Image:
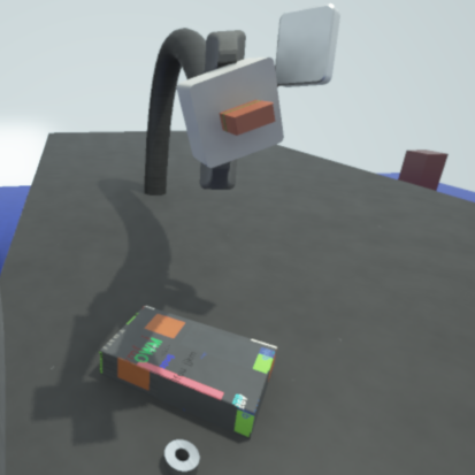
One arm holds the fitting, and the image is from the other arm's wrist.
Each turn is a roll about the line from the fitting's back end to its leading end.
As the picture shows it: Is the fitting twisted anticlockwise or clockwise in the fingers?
Anticlockwise
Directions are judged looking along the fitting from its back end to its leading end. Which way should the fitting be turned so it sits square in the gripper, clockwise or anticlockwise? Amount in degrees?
Anticlockwise, 19°
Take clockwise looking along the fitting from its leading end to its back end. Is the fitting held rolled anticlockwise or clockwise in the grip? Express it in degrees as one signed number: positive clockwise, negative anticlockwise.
-19
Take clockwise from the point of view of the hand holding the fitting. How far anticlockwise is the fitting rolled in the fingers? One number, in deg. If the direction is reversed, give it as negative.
-19
